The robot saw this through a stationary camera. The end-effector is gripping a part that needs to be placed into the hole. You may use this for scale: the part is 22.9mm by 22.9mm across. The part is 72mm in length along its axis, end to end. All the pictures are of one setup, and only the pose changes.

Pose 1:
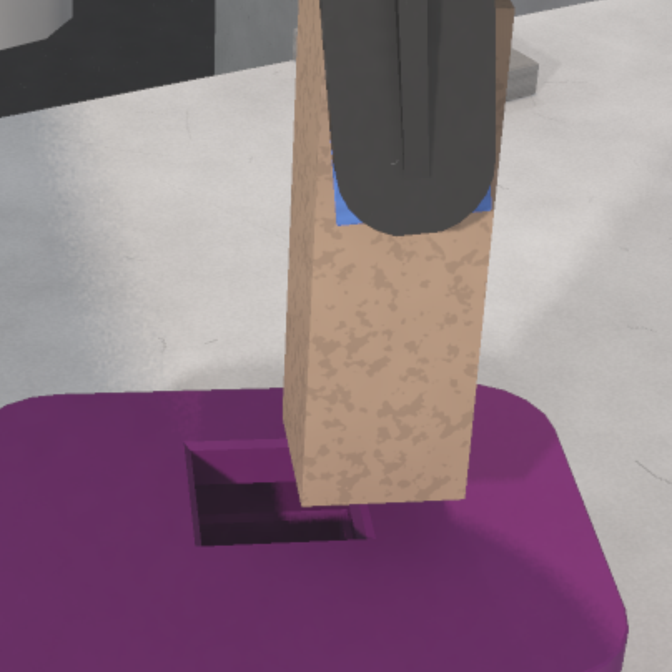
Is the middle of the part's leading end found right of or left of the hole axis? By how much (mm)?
13.4 mm right
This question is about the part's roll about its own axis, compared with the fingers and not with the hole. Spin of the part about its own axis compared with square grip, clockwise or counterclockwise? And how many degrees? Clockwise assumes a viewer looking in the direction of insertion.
2.1 deg counterclockwise
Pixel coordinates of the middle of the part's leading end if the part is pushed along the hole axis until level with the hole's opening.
[366, 515]

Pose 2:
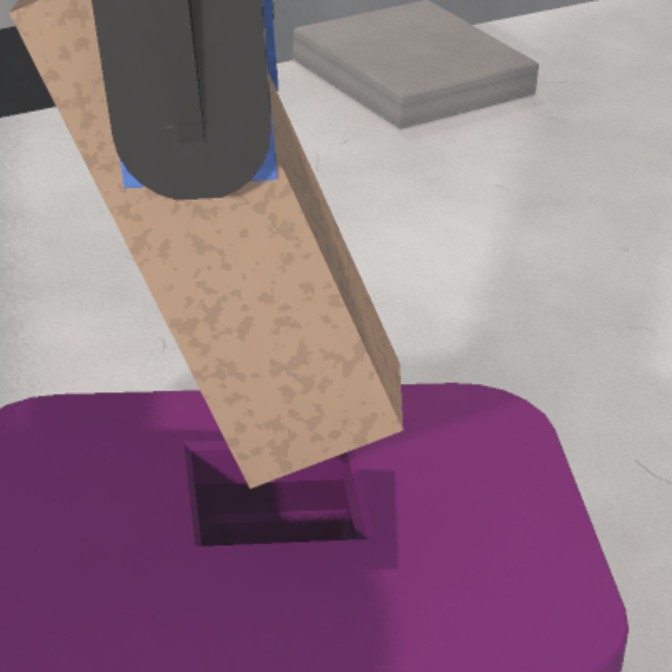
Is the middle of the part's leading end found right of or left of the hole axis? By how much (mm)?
6.9 mm right
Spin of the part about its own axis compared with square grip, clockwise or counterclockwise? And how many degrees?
2.0 deg counterclockwise
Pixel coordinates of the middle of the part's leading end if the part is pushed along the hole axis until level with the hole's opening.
[322, 503]

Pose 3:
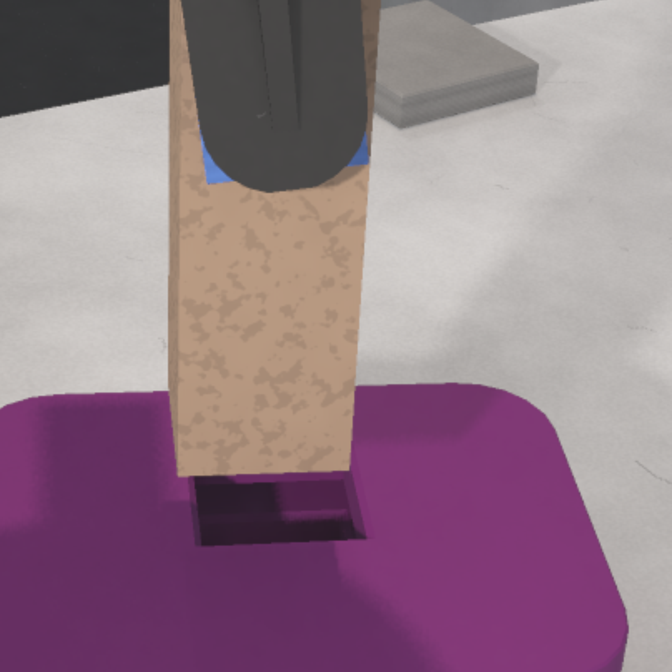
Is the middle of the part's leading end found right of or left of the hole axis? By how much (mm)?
3.3 mm left
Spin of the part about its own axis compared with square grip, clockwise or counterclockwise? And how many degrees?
0.0 deg
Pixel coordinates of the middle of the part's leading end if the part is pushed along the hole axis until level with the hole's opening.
[252, 532]

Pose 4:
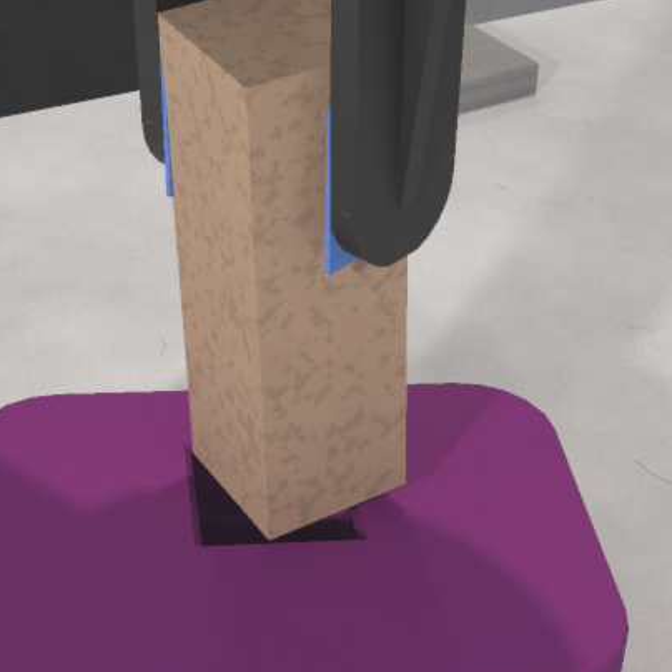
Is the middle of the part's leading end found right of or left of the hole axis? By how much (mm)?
3.1 mm right
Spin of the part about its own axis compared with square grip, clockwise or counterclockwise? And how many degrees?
17.2 deg clockwise
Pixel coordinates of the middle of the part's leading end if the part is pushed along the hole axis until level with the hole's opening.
[297, 487]

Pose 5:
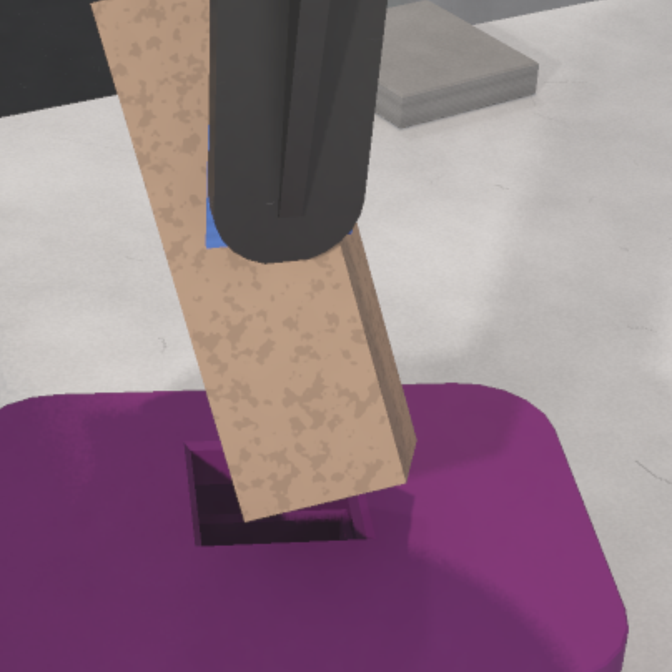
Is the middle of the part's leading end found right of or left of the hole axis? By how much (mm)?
8.2 mm right
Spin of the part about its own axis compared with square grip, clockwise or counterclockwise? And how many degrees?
11.7 deg clockwise
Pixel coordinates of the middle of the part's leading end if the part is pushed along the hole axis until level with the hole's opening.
[330, 530]

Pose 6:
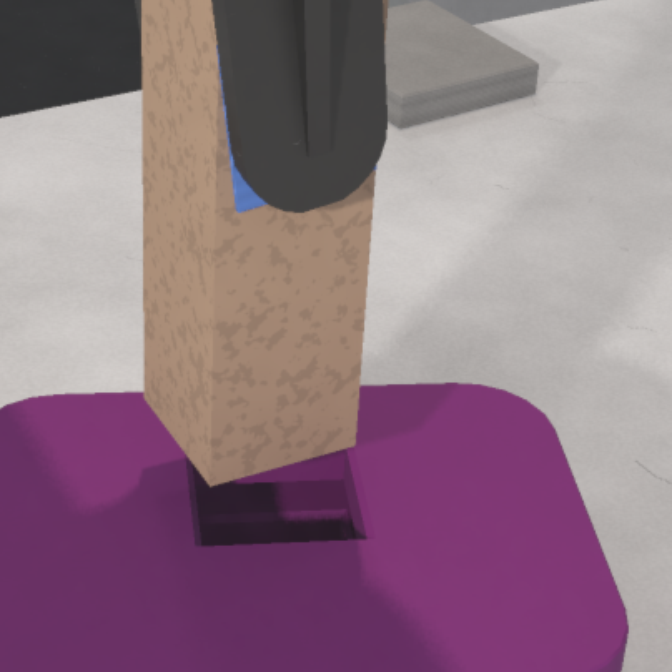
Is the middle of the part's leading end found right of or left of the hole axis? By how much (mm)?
4.5 mm left
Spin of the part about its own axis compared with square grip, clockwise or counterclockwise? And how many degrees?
1.9 deg counterclockwise
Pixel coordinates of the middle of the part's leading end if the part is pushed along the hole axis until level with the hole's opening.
[246, 483]

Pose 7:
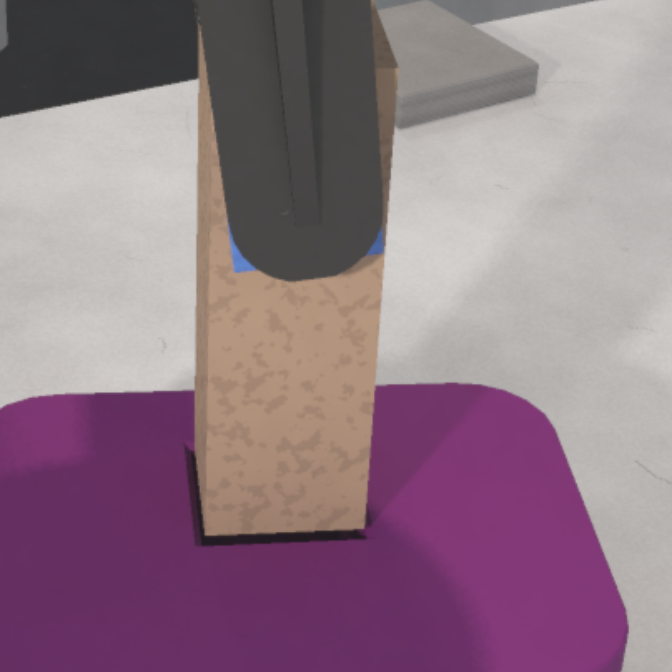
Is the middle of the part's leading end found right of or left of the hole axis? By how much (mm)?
0.0 mm
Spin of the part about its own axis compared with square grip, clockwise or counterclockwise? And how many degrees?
0.0 deg
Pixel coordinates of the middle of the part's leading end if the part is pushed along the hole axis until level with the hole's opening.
[276, 489]
